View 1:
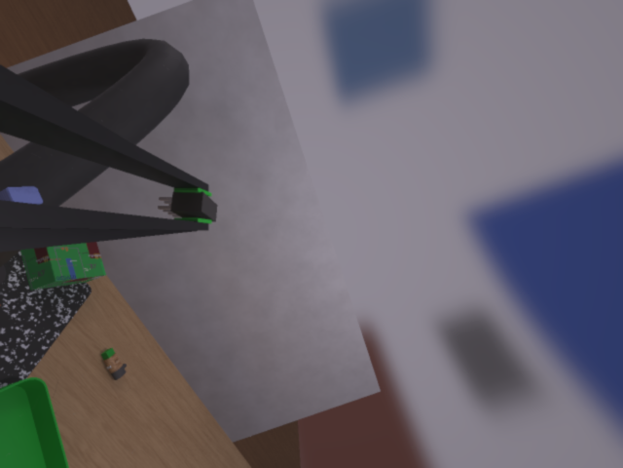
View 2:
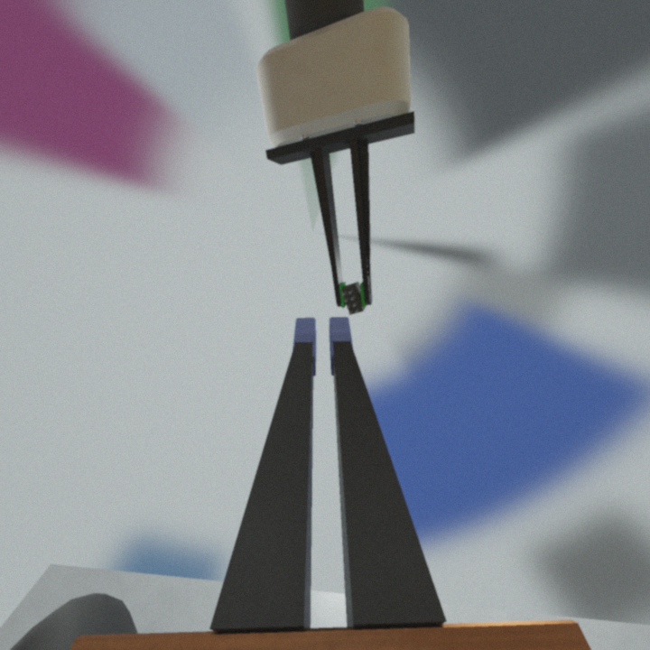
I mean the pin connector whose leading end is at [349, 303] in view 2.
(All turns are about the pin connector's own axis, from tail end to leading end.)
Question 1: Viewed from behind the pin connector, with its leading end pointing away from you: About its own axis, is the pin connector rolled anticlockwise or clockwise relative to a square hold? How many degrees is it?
13° clockwise
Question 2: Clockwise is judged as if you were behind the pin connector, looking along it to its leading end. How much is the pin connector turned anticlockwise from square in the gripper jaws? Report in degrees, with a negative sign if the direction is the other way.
-13
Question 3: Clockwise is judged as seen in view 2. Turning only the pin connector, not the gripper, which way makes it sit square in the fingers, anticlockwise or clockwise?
Clockwise
